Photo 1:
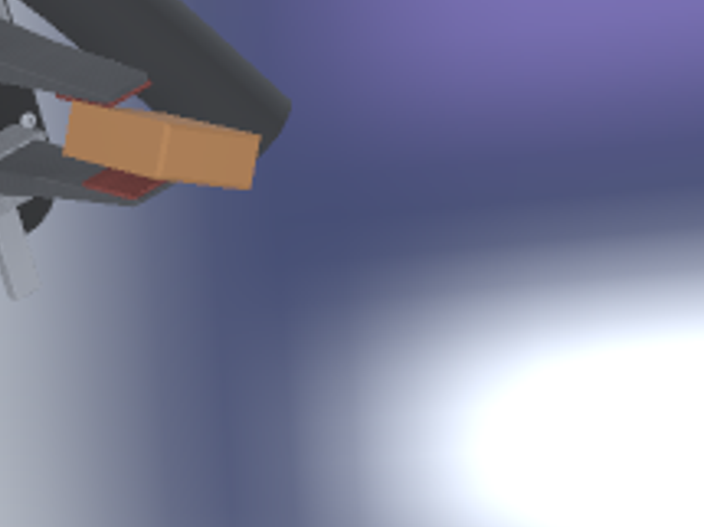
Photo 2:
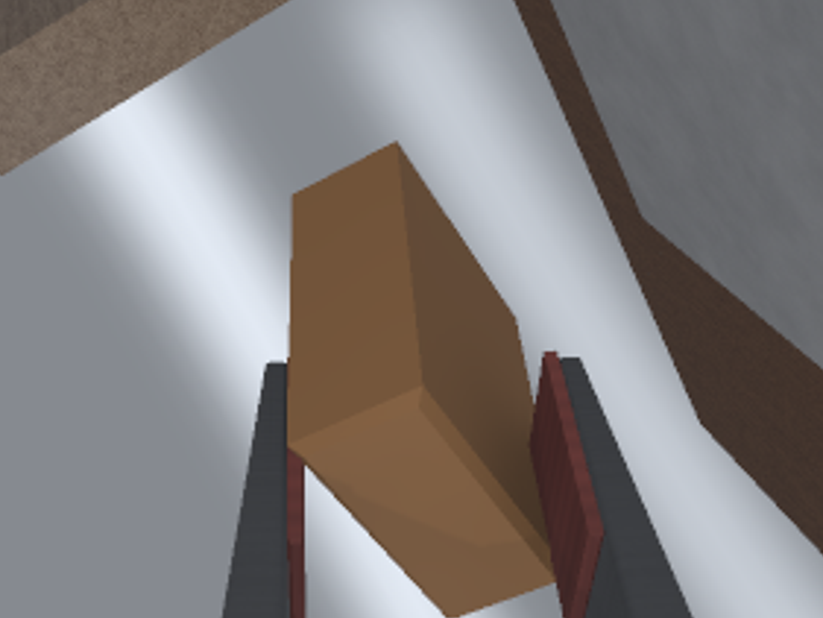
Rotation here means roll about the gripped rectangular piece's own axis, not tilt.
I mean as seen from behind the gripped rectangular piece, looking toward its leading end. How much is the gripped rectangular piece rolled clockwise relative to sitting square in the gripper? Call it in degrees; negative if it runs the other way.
-31.4

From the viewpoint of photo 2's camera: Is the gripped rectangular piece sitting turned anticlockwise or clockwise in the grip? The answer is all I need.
Anticlockwise

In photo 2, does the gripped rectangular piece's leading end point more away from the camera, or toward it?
Away

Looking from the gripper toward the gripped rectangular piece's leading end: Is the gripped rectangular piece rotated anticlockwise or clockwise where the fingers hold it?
Anticlockwise

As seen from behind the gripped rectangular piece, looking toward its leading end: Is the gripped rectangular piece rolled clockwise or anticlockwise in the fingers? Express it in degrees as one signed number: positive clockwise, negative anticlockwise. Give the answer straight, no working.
-31.4
